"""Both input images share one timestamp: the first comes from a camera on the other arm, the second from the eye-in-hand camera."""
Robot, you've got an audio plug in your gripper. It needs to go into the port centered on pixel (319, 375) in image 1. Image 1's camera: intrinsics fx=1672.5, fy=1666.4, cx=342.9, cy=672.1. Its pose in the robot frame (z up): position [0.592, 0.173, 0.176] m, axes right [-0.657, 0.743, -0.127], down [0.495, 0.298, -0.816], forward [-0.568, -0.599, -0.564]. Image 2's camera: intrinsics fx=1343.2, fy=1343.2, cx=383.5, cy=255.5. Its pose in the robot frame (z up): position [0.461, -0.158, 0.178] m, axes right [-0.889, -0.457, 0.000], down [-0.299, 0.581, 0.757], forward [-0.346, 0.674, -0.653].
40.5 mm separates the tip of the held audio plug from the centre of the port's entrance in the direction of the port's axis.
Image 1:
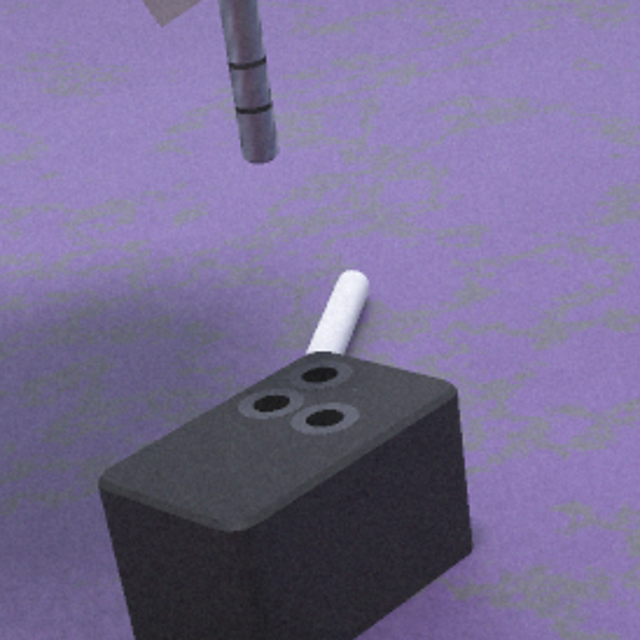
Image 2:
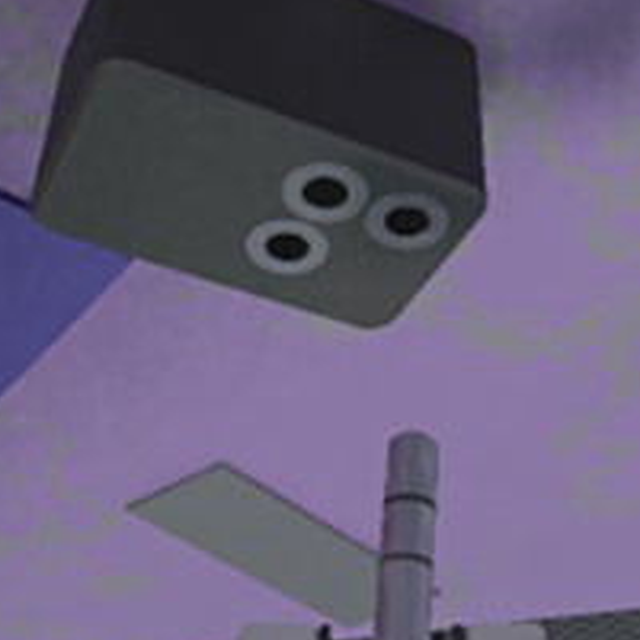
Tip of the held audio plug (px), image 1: [261, 158]
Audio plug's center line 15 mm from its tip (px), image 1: [248, 71]
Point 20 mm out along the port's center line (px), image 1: [304, 272]
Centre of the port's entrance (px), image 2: [406, 221]
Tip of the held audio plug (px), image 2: [413, 440]
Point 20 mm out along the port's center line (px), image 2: [408, 331]
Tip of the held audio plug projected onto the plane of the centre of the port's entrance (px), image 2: [409, 198]
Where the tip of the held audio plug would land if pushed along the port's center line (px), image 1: [295, 374]

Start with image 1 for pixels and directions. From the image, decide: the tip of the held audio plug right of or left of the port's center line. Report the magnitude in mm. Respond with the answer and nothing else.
4.4 mm left

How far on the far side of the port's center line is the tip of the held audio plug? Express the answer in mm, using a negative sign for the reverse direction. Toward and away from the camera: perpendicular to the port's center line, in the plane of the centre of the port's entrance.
1.9

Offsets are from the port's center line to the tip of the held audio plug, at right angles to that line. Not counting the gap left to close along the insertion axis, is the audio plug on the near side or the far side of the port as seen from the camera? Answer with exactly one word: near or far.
far

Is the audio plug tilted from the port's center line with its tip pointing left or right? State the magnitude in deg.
0°

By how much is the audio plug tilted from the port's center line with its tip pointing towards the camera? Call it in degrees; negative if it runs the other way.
-4

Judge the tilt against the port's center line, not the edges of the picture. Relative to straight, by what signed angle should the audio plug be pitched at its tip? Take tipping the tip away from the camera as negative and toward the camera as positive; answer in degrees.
+4°

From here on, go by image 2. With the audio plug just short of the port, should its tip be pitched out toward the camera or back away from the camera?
Back away from the camera

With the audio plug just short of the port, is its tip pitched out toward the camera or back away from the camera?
Out toward the camera
